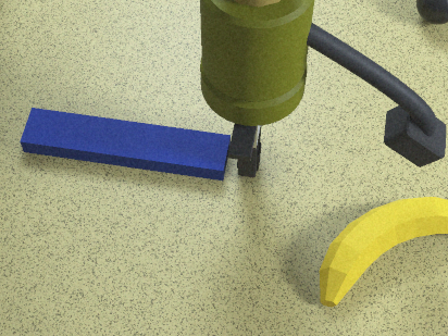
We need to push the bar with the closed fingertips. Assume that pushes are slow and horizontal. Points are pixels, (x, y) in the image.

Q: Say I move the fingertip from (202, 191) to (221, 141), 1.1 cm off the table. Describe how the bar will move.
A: It slides, and turns counterclockwise by about 25° (seen from above).
